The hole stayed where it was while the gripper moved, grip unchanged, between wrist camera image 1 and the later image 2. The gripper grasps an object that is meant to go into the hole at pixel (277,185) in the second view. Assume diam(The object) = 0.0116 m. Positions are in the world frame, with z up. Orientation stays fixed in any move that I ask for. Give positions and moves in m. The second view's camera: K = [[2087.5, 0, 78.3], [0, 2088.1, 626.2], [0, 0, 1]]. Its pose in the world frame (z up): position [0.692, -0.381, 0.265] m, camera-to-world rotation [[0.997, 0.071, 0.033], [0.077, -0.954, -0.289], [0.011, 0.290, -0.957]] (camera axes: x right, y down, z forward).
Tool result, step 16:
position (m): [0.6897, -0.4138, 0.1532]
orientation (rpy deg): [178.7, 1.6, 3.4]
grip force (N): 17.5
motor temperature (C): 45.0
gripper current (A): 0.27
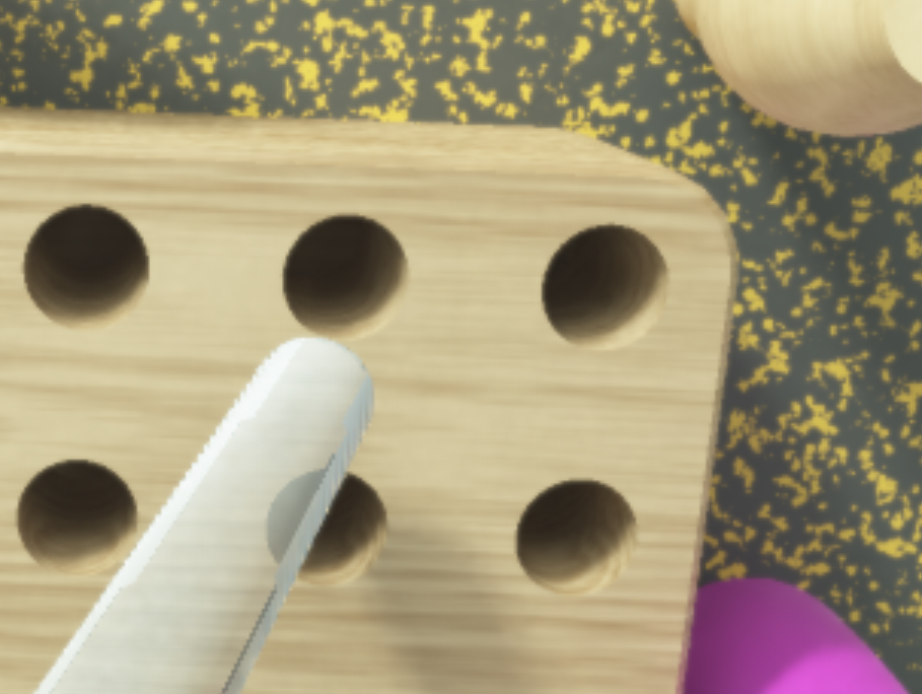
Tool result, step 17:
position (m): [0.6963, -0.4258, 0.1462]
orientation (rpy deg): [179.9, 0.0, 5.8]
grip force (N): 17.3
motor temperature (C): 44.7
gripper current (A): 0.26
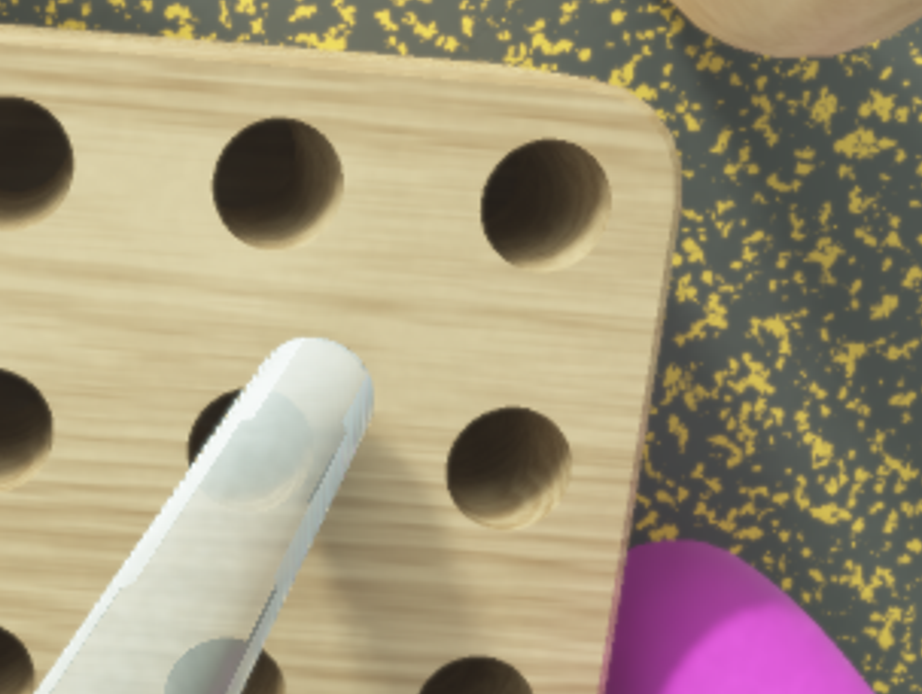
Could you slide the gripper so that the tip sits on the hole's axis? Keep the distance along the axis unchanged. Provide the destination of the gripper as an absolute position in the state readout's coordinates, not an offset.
[0.6913, -0.4072, 0.1462]

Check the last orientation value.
[179.9, 0.0, 5.8]

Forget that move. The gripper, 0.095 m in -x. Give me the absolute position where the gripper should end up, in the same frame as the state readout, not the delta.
[0.6013, -0.4258, 0.1462]
